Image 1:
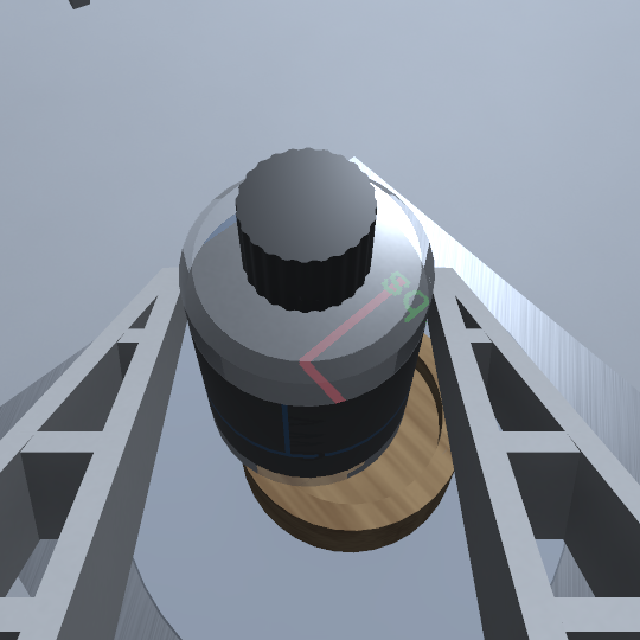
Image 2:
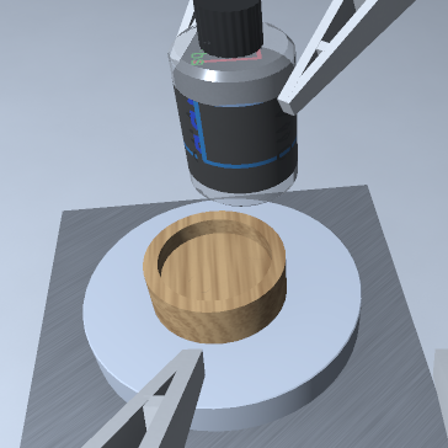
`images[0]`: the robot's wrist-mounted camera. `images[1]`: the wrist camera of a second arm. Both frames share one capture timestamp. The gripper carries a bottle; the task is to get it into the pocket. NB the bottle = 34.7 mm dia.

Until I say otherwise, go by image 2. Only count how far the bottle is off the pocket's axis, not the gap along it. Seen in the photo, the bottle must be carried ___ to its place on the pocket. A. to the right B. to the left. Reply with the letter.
B
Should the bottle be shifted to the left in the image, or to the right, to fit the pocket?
It should be shifted to the left.
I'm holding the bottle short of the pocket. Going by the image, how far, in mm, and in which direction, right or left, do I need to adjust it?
13.6 mm, left
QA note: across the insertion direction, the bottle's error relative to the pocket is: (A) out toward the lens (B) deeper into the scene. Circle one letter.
B
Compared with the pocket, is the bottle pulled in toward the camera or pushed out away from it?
Pushed out
